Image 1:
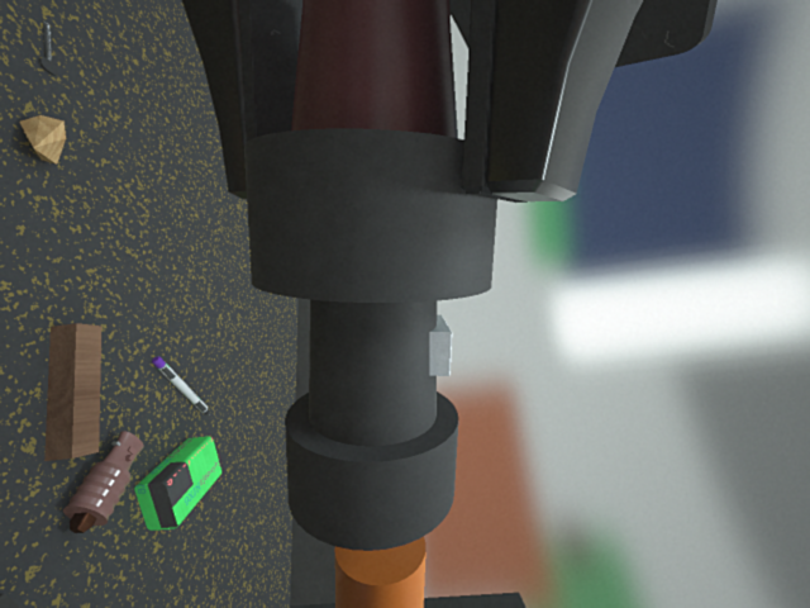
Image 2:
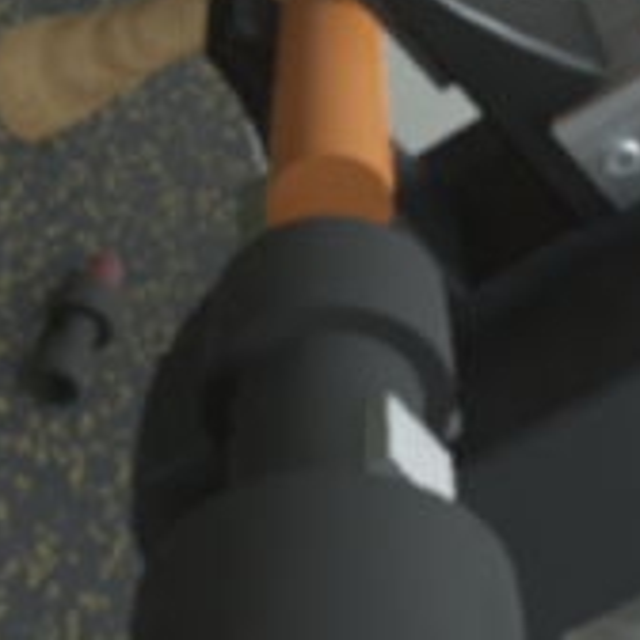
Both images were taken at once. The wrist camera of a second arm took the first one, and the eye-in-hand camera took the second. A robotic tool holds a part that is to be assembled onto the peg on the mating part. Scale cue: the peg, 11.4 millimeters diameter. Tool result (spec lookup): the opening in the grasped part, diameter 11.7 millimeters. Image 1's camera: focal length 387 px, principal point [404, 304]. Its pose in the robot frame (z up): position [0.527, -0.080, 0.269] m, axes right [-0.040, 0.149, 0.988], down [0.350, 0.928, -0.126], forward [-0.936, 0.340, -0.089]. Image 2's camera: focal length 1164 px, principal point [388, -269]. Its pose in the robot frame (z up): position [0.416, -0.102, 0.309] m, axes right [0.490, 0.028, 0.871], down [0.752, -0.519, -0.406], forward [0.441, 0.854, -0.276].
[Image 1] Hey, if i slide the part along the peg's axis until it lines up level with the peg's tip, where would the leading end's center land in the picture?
[371, 553]
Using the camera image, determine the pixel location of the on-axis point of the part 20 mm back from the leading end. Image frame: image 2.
[327, 541]
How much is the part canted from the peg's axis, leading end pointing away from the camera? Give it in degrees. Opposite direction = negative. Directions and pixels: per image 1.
-0.1
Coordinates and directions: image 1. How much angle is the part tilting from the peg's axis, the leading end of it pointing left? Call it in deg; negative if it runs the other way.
-0.1
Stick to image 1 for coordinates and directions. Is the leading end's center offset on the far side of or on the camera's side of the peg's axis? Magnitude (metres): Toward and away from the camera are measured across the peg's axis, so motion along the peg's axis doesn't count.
Camera's side, 0.001 m
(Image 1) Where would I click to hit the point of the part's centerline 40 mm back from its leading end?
[376, 120]
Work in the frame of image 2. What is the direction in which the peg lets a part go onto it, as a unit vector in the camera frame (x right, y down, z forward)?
[-0.05, -0.32, 0.95]
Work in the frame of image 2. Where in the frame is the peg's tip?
[329, 206]
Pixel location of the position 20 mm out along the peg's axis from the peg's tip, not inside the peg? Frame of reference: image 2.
[329, 398]
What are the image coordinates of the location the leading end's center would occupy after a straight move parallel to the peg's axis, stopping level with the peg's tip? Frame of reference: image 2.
[329, 222]
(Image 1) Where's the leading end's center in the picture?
[372, 485]
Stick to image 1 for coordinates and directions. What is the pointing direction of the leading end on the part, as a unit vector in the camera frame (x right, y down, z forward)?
[-0.03, 0.98, 0.20]
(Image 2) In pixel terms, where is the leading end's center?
[329, 304]
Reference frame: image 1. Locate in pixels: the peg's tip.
[380, 544]
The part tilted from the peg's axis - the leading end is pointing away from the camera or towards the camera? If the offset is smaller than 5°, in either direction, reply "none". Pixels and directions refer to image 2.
none
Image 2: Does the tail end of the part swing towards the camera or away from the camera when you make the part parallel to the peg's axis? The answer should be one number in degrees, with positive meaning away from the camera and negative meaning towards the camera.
0.0
